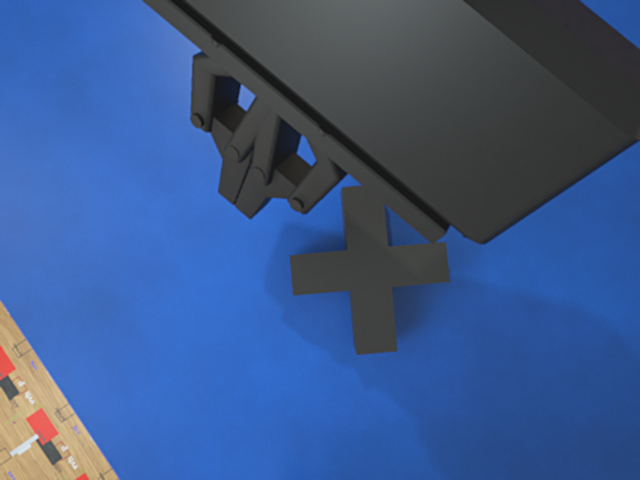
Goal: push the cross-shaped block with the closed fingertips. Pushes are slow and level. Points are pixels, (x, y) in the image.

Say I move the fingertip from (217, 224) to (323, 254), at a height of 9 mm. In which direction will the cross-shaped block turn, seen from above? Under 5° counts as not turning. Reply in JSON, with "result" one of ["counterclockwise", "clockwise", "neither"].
{"result": "counterclockwise"}
